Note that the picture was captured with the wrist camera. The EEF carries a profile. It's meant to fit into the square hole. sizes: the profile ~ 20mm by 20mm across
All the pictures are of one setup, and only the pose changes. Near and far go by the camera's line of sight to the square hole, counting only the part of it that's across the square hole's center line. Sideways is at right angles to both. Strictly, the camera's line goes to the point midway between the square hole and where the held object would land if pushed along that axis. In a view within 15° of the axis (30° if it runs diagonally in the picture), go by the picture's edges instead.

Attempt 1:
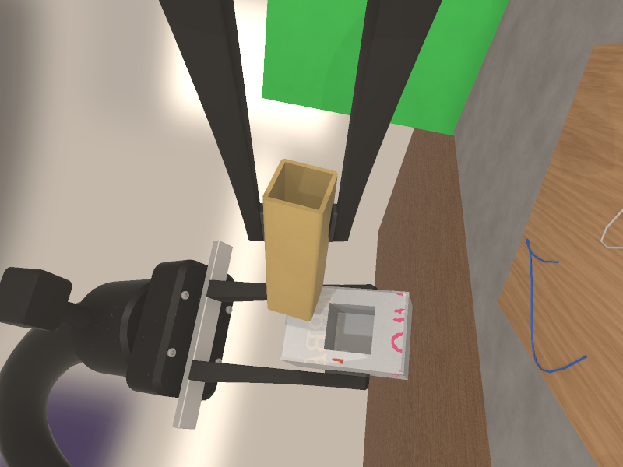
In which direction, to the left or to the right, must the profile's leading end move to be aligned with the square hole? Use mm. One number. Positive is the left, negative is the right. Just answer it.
-22
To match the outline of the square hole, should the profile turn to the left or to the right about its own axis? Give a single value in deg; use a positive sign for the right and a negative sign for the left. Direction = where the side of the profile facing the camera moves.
7
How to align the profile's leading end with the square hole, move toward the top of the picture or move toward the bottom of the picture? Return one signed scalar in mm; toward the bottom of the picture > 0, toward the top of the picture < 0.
14
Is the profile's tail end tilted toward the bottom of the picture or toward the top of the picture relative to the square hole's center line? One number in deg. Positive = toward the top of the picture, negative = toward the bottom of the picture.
16
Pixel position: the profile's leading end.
(295, 296)
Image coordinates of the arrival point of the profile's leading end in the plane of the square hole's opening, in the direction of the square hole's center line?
(299, 300)
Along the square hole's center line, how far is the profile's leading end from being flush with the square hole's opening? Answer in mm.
Unclear when looking along the axis: probably 0 to 19 mm. A look from the side would help.

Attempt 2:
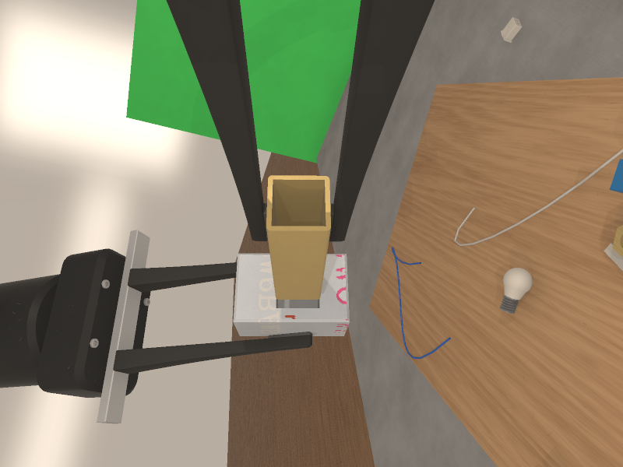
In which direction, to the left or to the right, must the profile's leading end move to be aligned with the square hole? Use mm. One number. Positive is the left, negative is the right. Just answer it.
0
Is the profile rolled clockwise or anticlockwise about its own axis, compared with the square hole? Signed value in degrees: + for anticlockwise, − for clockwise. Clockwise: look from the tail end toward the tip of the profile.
0
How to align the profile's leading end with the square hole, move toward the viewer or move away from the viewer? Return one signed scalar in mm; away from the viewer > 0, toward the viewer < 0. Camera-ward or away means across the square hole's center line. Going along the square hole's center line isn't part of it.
0
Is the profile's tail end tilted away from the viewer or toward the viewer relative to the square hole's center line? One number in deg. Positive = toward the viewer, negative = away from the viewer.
0
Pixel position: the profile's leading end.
(298, 278)
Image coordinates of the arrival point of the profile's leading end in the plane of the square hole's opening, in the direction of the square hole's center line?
(298, 287)
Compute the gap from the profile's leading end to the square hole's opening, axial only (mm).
13

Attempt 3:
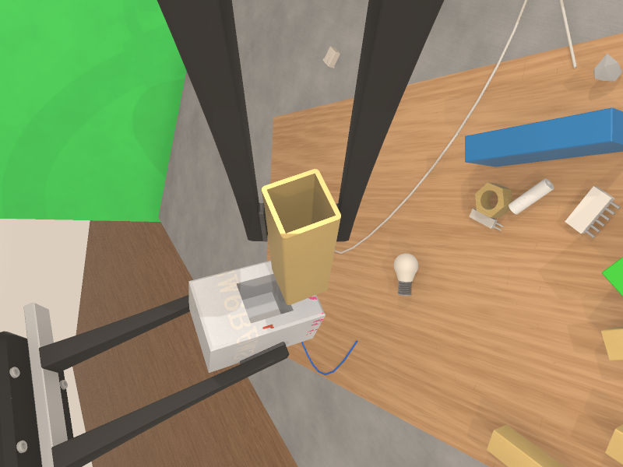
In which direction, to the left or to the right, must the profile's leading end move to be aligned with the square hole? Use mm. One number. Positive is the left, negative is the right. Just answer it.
12
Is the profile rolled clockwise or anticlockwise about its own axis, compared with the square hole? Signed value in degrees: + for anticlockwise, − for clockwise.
1
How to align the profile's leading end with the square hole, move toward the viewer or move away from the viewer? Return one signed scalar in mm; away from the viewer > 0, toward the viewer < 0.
-10
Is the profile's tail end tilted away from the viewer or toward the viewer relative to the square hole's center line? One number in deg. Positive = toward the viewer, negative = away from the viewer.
11
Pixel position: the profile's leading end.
(299, 278)
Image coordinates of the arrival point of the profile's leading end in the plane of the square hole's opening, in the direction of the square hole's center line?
(295, 287)
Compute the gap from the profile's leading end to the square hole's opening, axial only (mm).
9

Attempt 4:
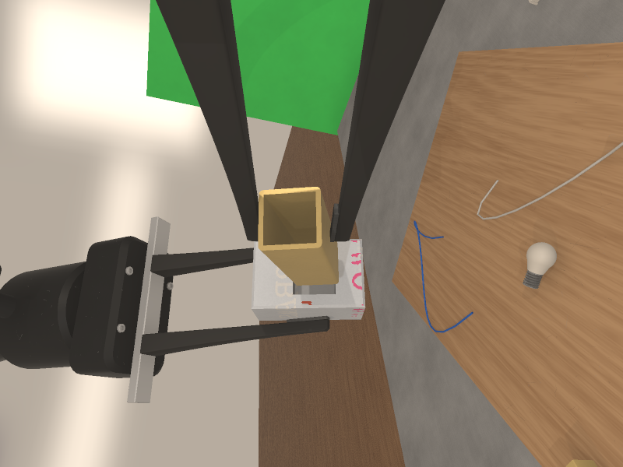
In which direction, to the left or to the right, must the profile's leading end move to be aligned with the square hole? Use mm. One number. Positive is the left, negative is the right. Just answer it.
2
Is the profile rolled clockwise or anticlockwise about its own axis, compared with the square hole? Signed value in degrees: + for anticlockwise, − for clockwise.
0
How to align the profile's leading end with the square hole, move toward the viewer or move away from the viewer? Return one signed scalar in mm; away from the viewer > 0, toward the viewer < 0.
-1
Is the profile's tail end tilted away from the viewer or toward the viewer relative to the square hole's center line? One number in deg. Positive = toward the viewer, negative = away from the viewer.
6
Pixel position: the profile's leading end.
(316, 263)
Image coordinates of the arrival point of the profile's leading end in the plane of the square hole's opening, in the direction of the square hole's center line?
(316, 271)
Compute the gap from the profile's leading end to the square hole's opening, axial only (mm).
13

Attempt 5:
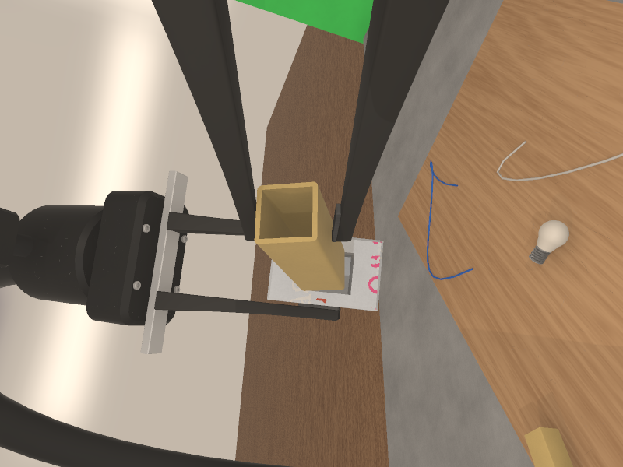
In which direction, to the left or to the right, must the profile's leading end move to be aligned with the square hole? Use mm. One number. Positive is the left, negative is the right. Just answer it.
-5
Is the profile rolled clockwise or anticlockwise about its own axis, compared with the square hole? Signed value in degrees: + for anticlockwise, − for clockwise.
6
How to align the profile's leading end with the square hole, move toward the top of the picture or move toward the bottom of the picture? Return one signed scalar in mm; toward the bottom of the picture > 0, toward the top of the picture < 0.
0
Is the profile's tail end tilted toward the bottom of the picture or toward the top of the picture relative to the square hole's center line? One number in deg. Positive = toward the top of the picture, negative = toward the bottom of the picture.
10
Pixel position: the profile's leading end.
(322, 268)
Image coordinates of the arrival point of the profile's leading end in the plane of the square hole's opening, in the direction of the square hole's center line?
(322, 271)
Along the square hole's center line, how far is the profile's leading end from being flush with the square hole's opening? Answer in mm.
Unclear when looking along the axis: probably 5 to 29 mm. A look from the side would help.

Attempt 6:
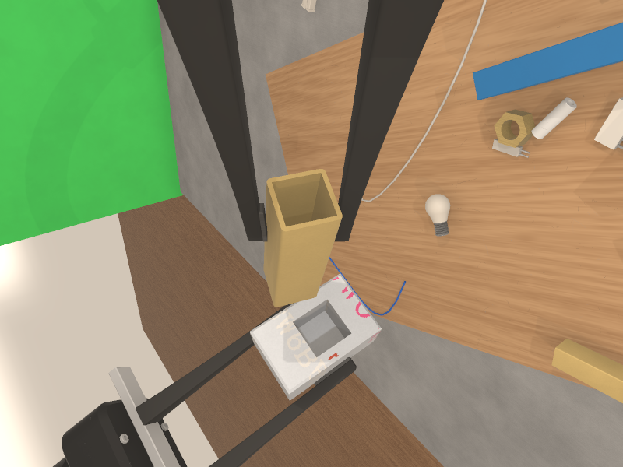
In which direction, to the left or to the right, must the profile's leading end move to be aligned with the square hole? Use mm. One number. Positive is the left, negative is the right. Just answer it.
-16
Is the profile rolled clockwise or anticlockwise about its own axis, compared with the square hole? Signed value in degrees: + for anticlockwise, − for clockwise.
-17
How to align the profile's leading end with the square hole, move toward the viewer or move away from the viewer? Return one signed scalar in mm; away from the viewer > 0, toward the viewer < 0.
-14
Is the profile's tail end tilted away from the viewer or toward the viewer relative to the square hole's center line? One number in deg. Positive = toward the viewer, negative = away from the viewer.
-3
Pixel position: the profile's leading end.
(290, 282)
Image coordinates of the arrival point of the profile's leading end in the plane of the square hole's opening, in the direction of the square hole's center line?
(290, 297)
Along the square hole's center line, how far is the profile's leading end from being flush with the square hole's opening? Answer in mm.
Unclear when looking along the axis: probably 13 to 37 mm. A look from the side would help.

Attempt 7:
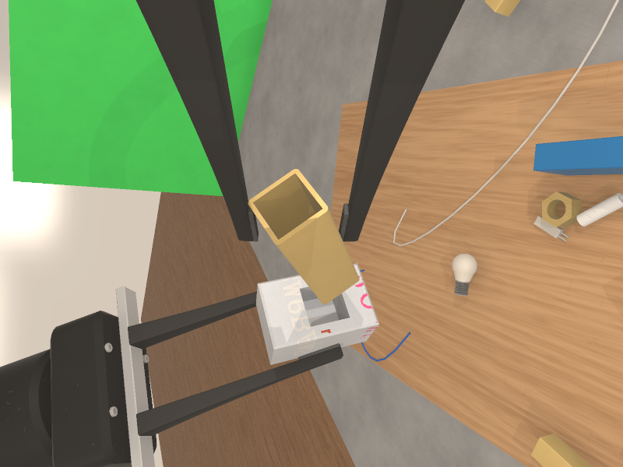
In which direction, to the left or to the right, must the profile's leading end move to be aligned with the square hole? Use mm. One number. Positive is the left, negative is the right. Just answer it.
-2
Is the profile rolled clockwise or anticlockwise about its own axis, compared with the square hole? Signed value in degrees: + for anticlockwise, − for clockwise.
17
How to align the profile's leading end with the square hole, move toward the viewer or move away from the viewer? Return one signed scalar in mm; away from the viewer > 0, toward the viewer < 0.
-2
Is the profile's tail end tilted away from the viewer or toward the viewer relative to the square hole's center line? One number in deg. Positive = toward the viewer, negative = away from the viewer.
14
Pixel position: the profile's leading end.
(330, 275)
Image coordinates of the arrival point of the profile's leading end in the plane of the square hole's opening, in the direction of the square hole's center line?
(321, 298)
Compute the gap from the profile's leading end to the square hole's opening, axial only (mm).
27

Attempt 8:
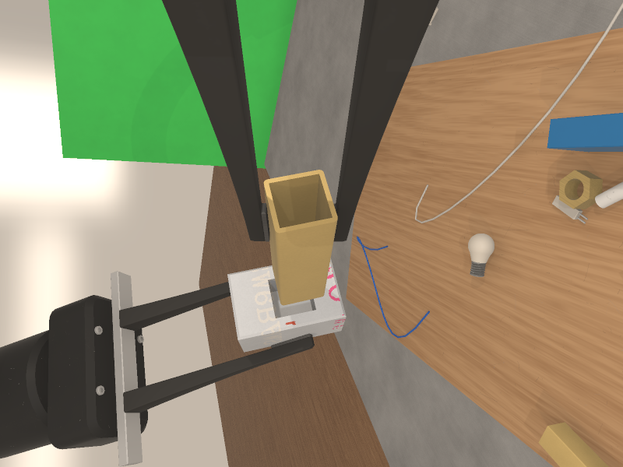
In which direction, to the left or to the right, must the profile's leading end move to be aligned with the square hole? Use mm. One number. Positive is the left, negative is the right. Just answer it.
3
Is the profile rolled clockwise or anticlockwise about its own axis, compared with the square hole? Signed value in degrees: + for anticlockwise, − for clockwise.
1
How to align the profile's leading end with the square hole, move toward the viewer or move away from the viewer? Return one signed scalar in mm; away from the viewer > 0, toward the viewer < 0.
2
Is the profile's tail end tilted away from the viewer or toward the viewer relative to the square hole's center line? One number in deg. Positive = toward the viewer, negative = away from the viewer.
-1
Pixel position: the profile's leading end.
(298, 280)
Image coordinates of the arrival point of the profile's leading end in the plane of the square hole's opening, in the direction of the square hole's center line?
(297, 297)
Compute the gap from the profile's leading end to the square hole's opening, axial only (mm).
25
